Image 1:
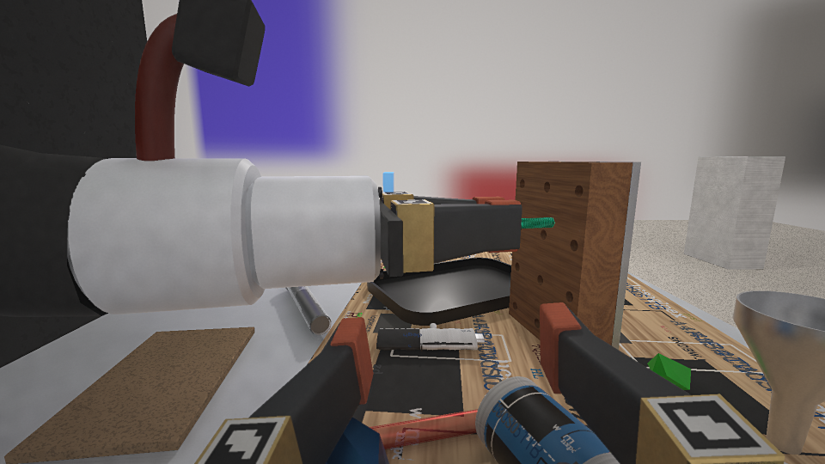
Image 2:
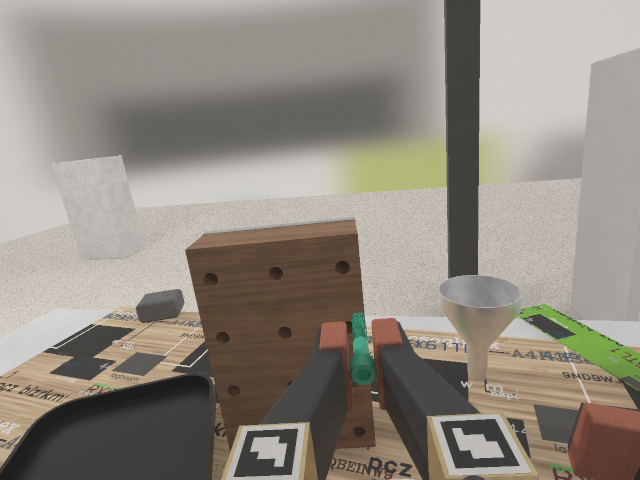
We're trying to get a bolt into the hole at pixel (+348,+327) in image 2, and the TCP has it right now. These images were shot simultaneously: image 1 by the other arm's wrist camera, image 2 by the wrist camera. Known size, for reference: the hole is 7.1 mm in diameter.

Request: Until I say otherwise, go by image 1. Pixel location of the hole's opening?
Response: [574, 245]
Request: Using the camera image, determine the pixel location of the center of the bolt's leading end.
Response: [551, 222]
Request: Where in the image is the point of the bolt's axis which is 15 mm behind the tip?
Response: [527, 223]
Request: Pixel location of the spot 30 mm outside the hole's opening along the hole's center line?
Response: [528, 248]
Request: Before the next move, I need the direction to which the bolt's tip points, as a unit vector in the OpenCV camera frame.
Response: [0.98, -0.04, 0.20]
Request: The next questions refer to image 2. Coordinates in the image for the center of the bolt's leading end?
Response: [358, 318]
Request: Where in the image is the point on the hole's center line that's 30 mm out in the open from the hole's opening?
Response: [351, 363]
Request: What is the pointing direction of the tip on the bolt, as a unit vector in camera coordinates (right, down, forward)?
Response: [0.05, -0.29, 0.96]
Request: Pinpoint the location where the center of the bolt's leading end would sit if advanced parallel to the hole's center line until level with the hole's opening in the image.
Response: [355, 298]
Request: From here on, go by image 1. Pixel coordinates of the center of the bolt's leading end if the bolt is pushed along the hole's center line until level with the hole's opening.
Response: [581, 221]
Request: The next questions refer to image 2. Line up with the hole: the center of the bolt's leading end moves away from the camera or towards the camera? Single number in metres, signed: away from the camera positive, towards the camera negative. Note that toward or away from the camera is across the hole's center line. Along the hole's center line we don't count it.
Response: 0.0155
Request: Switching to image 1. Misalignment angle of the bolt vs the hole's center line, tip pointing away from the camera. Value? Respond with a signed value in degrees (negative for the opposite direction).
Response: -1
